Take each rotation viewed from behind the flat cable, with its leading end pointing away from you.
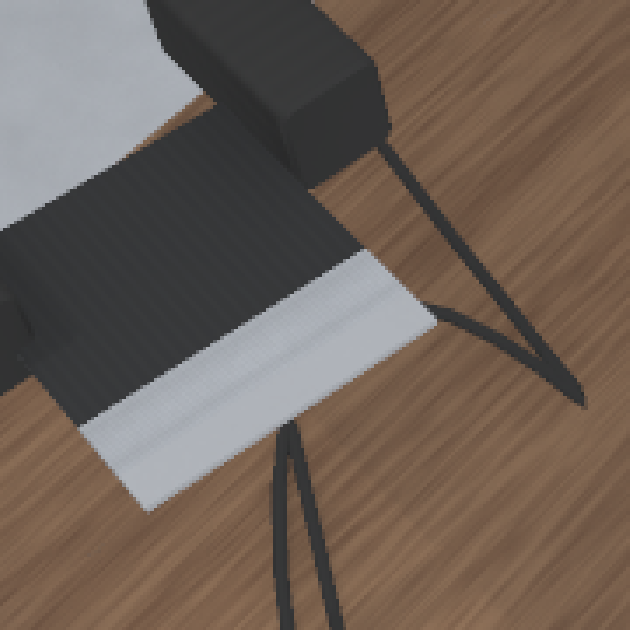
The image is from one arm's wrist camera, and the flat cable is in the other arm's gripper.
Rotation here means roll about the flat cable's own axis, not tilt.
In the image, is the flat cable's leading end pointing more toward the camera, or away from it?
Toward
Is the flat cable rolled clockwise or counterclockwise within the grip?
Counterclockwise
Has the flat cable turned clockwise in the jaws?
No
